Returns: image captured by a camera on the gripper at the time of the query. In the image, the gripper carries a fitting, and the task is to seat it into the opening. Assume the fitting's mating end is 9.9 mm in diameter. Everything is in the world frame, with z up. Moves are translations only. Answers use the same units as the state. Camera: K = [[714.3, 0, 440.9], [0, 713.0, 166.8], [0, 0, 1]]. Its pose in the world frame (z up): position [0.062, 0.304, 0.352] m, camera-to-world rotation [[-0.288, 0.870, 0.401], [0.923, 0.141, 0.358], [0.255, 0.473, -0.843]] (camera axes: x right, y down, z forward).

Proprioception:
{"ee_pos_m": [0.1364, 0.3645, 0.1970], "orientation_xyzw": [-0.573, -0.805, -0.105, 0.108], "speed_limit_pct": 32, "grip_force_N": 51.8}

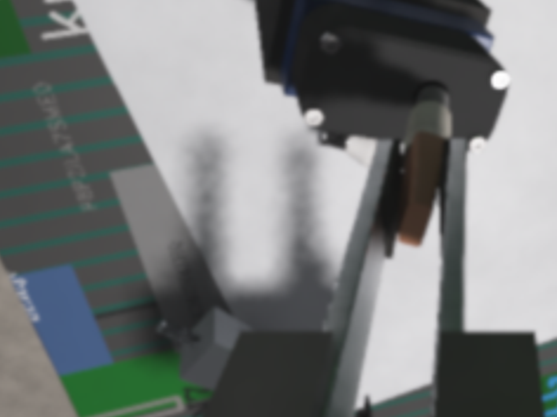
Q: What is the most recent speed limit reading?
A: 32%
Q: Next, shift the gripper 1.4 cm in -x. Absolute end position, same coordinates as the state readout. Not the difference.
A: [0.1224, 0.3645, 0.1970]
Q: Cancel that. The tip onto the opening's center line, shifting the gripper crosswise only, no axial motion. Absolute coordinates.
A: [0.1365, 0.3645, 0.1970]
